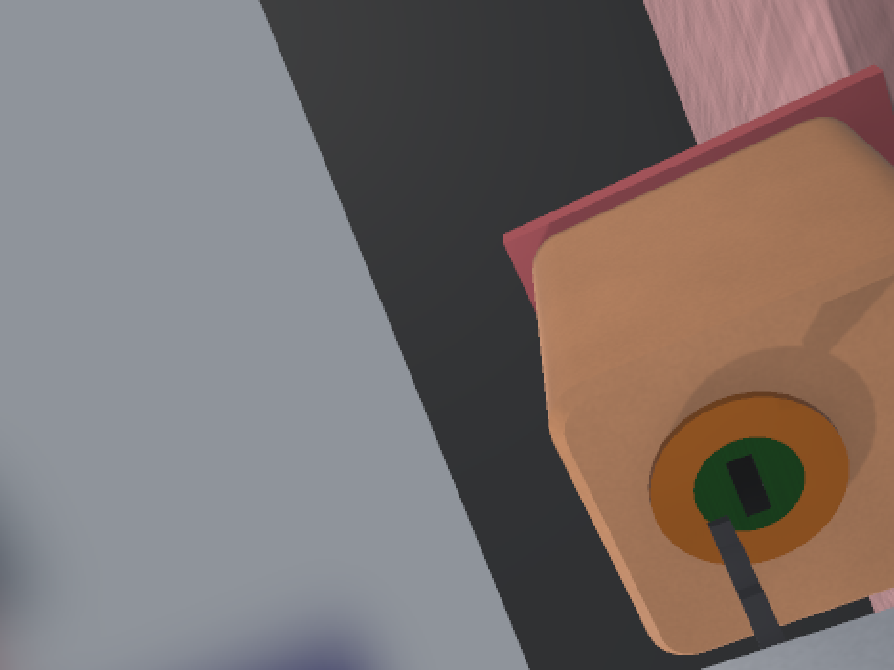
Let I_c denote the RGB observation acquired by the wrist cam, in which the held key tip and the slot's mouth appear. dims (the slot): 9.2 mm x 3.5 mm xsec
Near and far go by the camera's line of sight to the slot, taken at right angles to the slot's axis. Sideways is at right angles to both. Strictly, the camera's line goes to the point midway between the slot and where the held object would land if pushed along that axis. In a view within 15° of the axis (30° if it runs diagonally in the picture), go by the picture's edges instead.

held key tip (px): (720, 526)
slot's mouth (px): (749, 485)
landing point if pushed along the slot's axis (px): (715, 510)
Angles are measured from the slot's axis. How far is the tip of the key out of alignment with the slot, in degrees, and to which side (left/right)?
3 degrees, left
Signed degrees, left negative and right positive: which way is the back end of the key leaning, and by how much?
+3°
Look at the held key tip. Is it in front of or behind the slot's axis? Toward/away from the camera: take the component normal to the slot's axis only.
behind
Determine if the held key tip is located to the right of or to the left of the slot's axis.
left
